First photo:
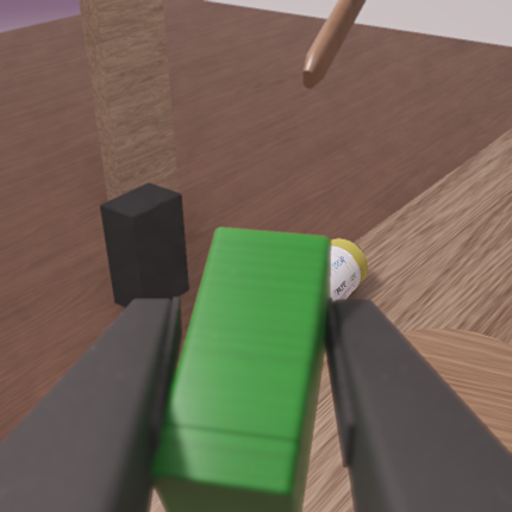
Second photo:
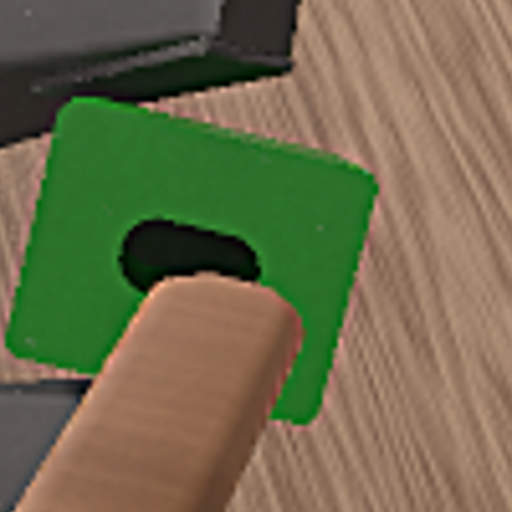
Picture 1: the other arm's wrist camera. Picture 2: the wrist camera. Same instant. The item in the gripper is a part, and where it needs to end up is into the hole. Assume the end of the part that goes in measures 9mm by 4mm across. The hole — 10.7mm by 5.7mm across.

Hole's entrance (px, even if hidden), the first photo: [275, 278]
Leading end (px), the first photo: [308, 79]
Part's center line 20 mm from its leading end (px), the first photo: [341, 20]
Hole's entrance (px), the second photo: [189, 264]
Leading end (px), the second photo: [235, 300]
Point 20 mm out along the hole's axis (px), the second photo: [191, 283]
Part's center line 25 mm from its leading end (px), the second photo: [153, 454]
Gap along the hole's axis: 58 mm
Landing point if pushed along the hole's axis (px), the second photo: [218, 243]
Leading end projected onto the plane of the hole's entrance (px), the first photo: [265, 283]
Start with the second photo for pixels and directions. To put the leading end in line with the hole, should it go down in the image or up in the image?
Down
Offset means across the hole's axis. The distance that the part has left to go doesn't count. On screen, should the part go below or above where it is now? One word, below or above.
below
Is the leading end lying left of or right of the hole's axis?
Right
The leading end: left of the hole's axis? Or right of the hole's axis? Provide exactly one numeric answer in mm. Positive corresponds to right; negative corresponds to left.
2
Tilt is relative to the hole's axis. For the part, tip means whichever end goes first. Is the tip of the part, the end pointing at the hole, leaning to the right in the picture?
Yes
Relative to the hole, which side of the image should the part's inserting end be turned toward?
Left
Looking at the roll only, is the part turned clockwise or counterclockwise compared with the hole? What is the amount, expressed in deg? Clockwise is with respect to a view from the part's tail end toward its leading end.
Counterclockwise, 2°
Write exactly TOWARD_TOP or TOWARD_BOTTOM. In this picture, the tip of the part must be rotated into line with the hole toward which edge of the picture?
TOWARD_BOTTOM
